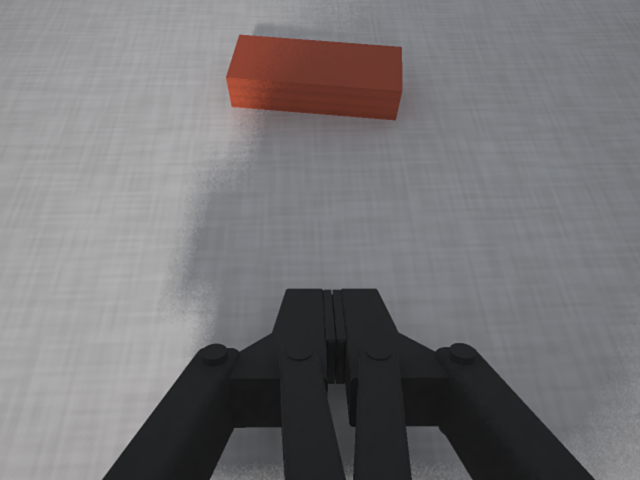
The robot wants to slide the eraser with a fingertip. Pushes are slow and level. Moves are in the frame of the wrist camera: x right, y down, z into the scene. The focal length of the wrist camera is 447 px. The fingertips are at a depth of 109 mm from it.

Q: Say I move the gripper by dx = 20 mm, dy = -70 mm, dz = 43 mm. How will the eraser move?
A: It slides, and turns counterclockwise by about 25° (seen from above).

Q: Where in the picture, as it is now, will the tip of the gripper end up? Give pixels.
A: (387, 84)
